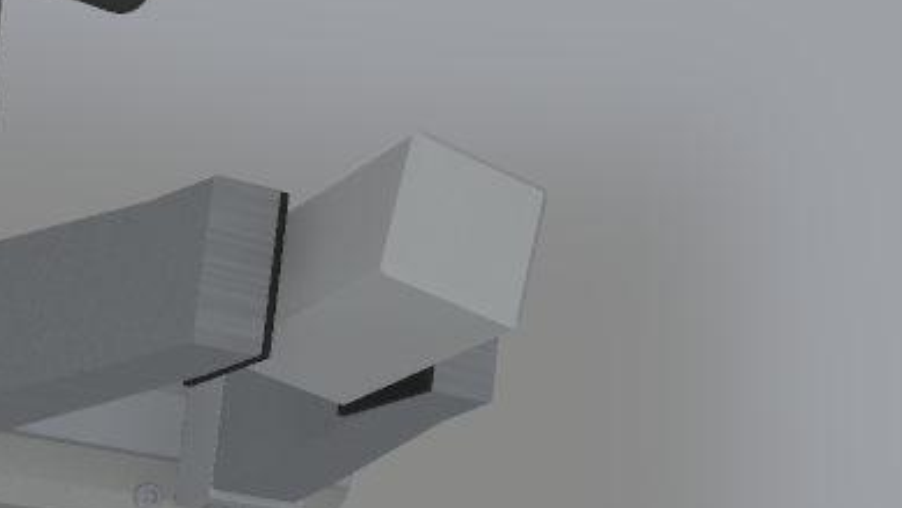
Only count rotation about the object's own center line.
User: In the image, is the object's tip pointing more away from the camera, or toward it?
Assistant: Toward

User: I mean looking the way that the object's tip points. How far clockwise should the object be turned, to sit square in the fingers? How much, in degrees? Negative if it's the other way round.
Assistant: 10
